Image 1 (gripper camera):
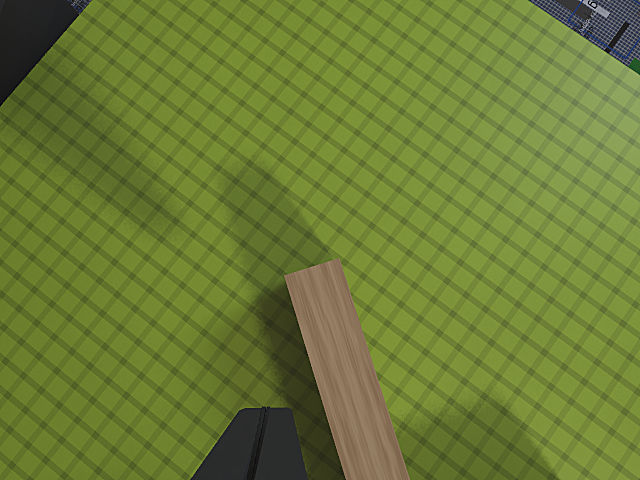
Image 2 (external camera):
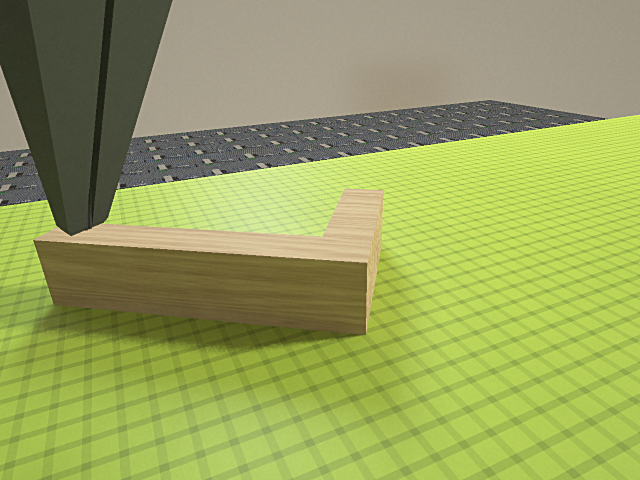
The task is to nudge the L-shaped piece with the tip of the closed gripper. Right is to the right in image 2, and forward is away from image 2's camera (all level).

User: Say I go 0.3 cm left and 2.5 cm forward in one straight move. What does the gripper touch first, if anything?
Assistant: Nothing
